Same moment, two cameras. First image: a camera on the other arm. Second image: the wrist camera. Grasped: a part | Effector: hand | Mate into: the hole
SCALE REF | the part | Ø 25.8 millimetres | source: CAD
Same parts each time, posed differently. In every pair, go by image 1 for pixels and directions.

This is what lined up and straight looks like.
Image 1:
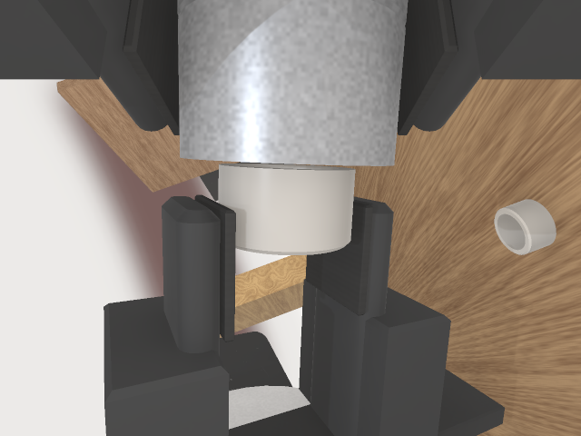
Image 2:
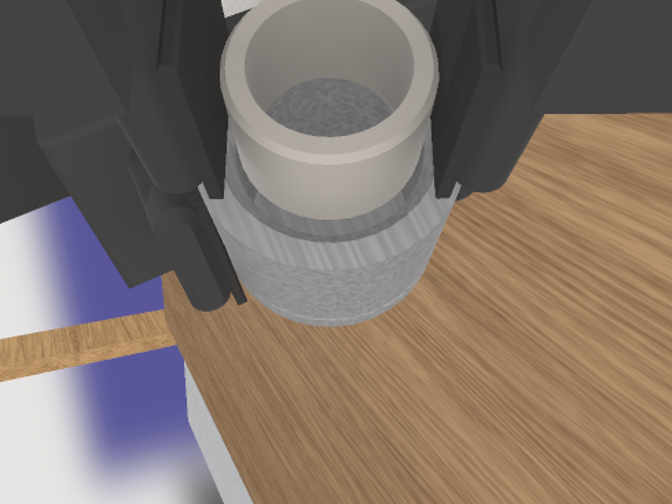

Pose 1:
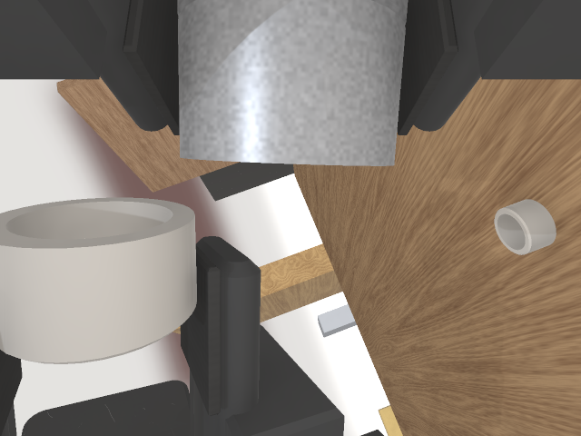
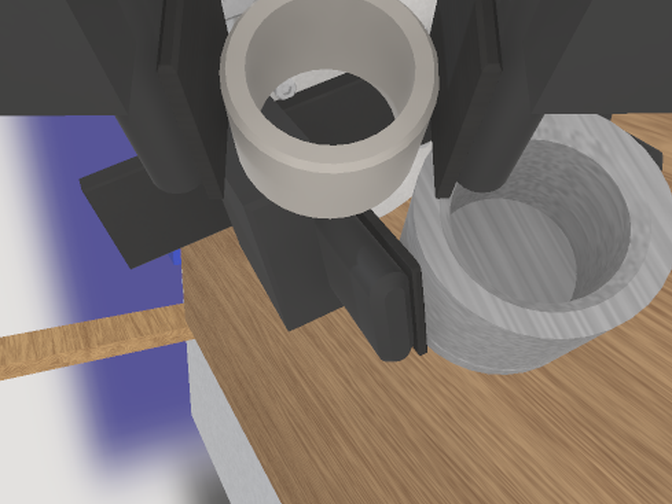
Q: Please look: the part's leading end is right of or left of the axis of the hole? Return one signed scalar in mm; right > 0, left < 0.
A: -29.5

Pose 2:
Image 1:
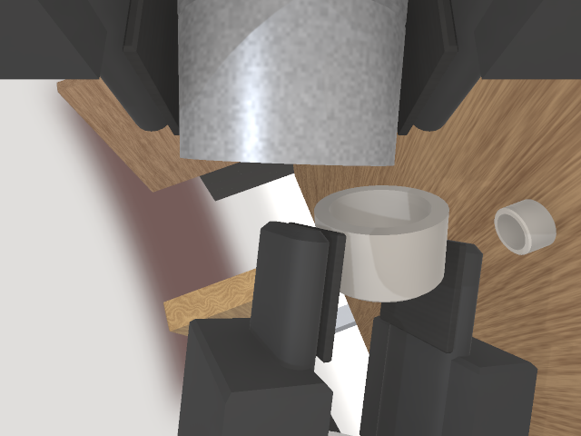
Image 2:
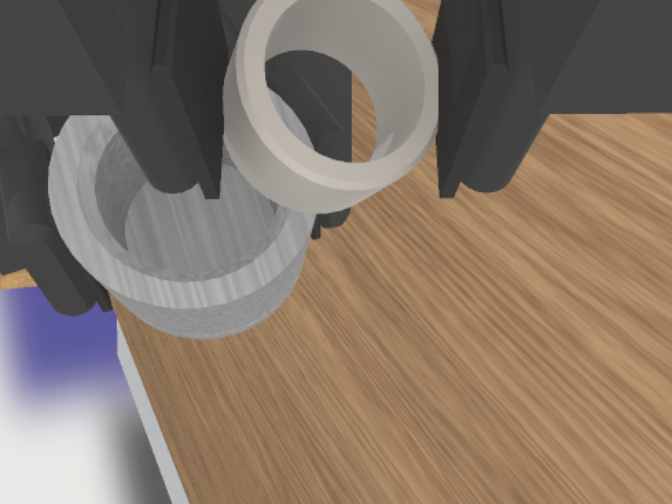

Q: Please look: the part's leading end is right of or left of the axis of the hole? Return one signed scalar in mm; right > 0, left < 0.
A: +18.2

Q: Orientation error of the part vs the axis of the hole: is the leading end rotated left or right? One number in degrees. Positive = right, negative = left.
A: -5.8

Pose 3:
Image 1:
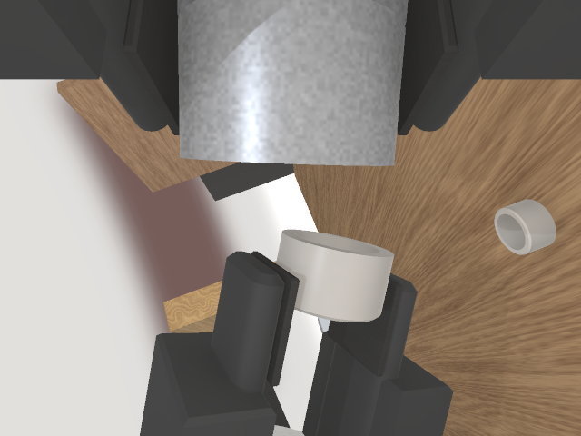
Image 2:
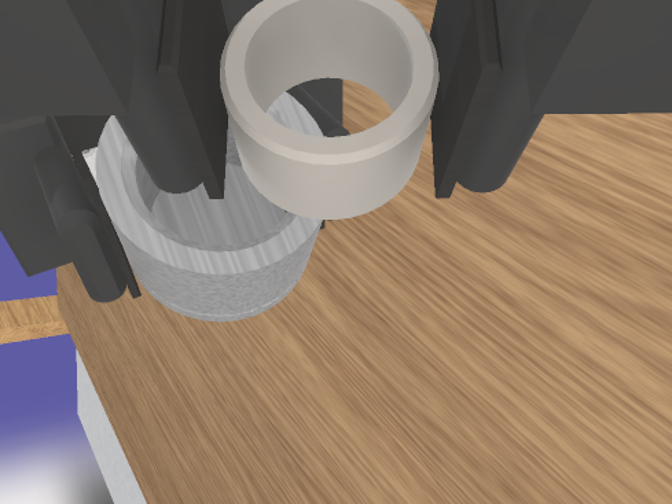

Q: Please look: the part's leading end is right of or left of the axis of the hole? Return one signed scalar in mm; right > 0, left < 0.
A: +11.1

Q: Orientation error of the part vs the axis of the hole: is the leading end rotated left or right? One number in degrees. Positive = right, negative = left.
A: +8.5

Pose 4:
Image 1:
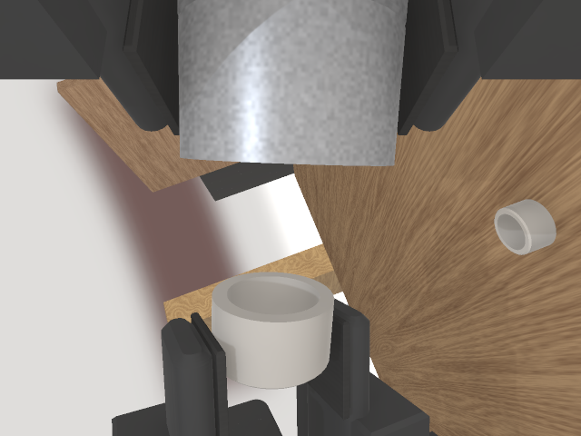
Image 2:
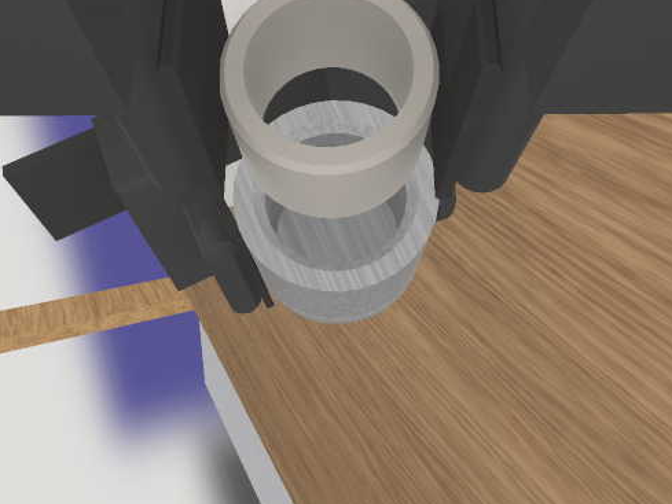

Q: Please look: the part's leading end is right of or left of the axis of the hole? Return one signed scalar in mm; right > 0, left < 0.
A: -1.9

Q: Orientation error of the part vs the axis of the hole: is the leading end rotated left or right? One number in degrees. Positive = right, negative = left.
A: +0.9

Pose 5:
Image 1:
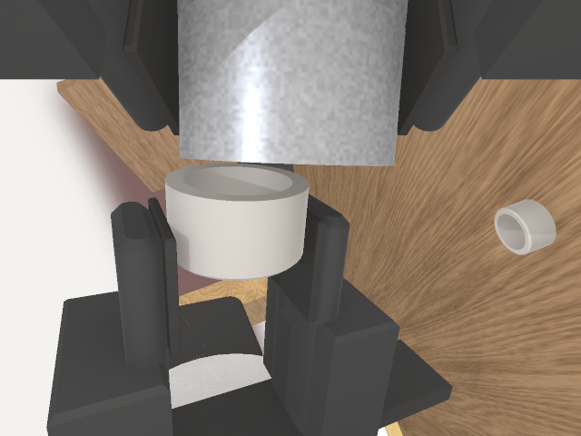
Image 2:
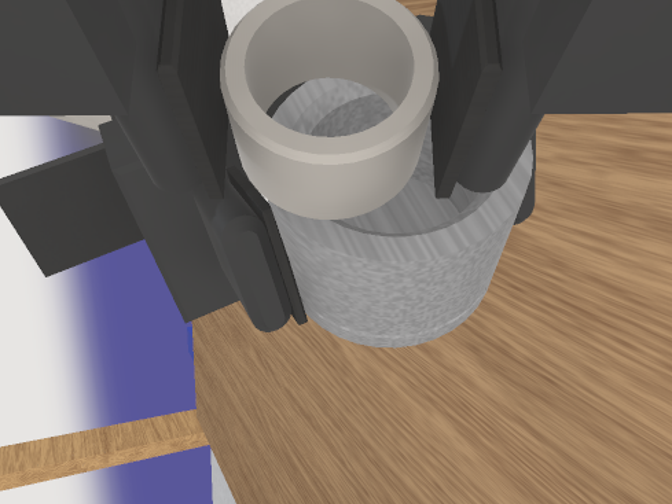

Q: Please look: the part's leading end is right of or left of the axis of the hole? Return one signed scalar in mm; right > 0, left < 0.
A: -8.9

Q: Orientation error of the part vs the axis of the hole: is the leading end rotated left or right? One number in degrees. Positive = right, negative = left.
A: +1.3
